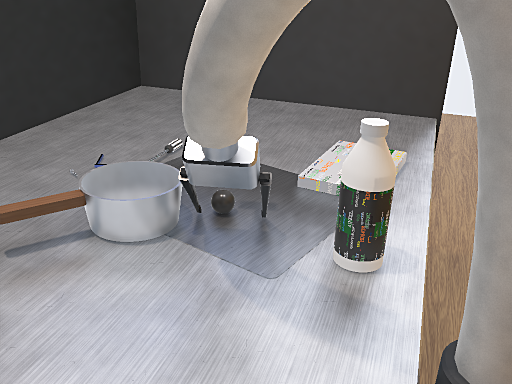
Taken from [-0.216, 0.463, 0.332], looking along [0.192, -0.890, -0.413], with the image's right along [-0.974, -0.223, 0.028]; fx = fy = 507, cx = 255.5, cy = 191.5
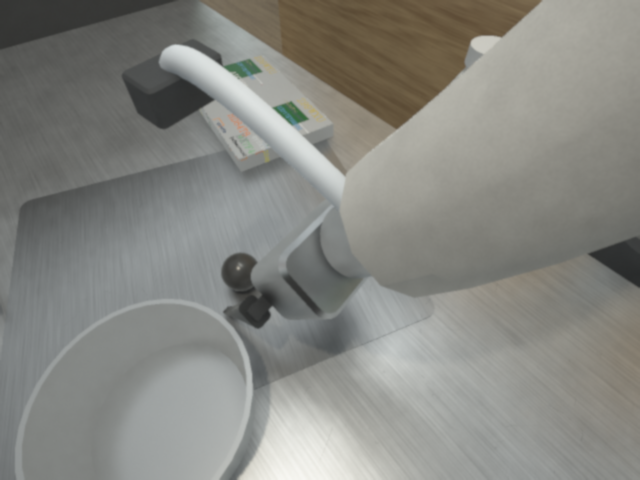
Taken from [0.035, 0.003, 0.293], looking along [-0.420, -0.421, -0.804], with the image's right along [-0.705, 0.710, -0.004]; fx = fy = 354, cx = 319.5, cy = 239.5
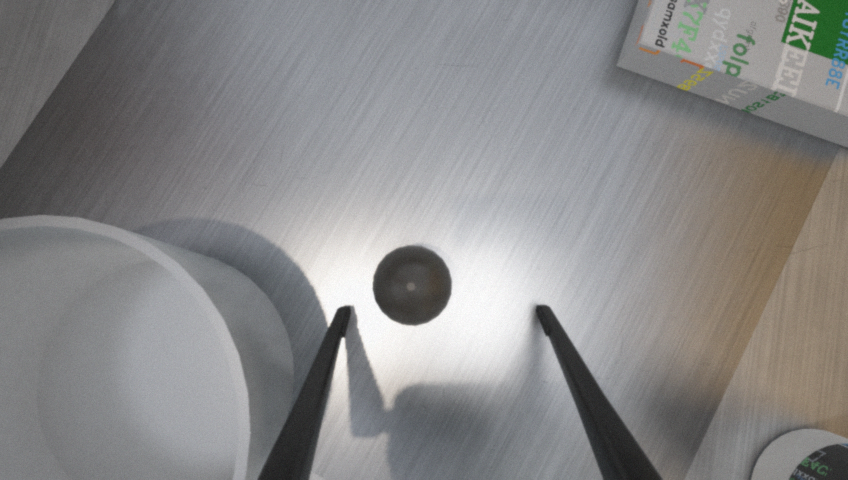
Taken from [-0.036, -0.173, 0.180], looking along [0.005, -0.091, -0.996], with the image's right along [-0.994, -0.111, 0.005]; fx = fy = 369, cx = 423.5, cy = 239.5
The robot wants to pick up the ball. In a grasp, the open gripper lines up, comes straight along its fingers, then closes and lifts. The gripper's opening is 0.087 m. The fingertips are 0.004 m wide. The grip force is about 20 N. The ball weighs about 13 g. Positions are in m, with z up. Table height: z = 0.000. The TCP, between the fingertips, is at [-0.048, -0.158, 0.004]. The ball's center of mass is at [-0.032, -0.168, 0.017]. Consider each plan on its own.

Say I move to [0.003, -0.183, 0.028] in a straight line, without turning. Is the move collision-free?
No.

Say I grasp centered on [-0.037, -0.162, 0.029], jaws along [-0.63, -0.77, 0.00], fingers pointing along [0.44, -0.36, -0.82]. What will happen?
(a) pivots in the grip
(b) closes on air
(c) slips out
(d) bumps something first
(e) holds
c

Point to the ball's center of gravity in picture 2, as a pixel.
[240, 271]

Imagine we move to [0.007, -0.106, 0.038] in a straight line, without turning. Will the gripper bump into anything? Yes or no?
Yes

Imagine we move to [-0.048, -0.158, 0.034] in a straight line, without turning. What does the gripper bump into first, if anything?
Nothing

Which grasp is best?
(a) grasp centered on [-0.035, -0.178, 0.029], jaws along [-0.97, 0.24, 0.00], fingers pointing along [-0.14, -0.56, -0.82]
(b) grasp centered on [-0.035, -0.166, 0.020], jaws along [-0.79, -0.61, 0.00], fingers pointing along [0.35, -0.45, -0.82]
(b)

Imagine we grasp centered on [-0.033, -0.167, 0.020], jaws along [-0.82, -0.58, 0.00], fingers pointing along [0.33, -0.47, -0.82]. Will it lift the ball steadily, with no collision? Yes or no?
Yes

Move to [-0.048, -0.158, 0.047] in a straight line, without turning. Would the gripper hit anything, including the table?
No

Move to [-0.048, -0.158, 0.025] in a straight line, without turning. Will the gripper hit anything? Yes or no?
No
